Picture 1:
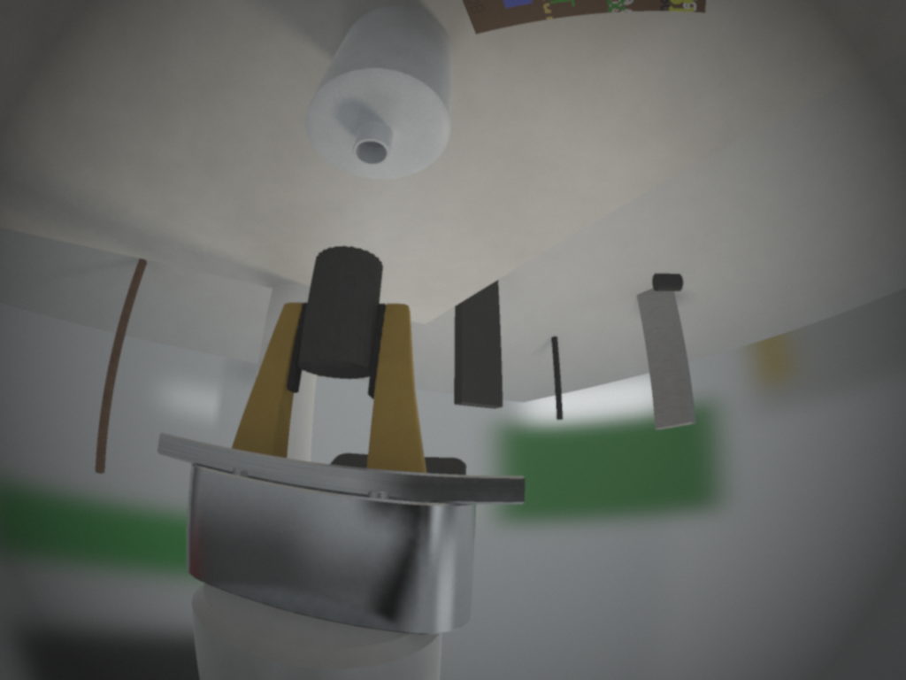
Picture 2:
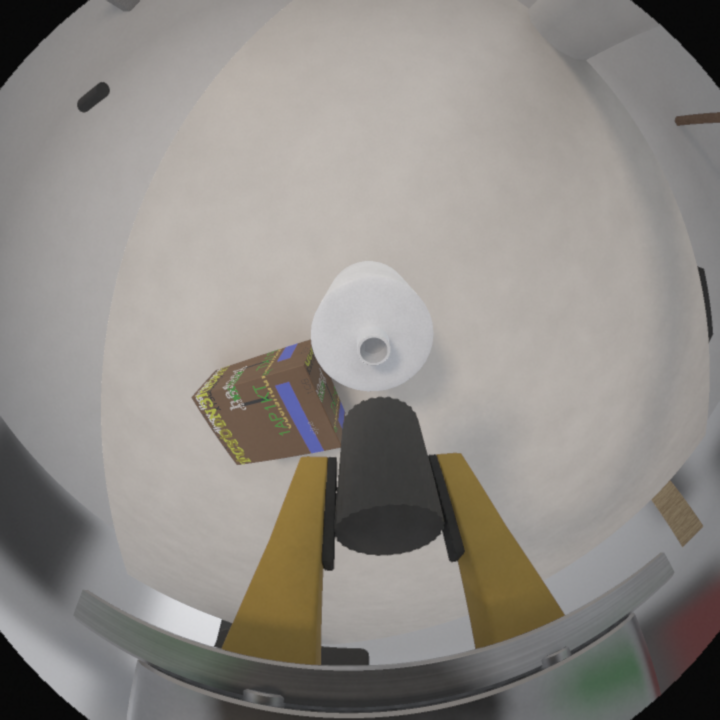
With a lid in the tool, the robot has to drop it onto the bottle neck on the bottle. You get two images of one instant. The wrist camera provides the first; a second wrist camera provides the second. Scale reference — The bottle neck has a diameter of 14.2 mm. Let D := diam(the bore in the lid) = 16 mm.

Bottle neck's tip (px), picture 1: [371, 152]
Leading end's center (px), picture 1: [349, 264]
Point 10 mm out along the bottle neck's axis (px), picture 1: [367, 171]
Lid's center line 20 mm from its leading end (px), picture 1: [340, 329]
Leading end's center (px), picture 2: [380, 428]
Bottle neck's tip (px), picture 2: [373, 350]
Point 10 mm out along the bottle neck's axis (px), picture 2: [374, 361]
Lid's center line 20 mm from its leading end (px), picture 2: [385, 487]
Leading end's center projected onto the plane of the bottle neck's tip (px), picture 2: [373, 352]
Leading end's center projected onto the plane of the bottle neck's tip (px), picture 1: [370, 151]
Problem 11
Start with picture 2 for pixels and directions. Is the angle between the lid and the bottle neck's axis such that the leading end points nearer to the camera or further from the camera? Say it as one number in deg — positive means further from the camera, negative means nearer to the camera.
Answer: 0
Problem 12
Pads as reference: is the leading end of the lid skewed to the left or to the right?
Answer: Right
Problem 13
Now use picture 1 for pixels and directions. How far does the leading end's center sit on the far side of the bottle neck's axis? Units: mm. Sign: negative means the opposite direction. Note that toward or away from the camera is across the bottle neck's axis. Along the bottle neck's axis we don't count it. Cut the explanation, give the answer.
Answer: -0.6
